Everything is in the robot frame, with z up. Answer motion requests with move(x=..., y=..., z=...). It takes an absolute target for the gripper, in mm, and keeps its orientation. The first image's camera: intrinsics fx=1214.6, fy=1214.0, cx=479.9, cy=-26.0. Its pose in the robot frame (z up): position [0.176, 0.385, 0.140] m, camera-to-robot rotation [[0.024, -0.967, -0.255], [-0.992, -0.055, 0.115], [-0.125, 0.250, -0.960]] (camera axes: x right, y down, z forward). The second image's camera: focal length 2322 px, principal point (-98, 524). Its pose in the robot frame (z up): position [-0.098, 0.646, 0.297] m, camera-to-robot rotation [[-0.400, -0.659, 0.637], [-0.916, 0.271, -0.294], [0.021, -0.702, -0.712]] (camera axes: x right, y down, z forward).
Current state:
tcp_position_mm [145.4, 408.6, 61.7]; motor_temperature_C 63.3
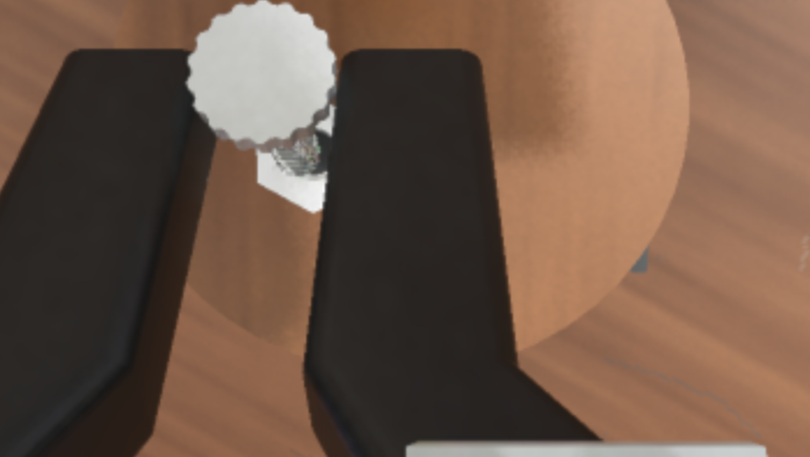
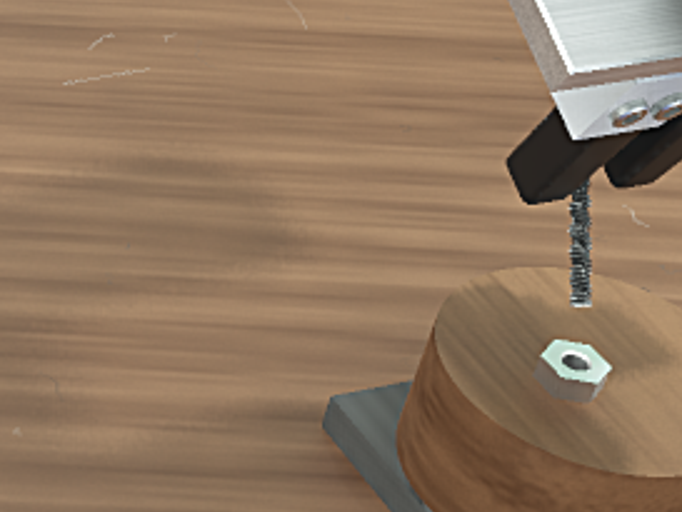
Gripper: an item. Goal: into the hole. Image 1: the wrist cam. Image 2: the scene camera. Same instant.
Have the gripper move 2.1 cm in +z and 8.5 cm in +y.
move(x=145.4, y=493.6, z=82.7)
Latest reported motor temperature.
63.3 C
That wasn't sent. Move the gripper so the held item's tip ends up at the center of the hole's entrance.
move(x=141.6, y=409.7, z=52.6)
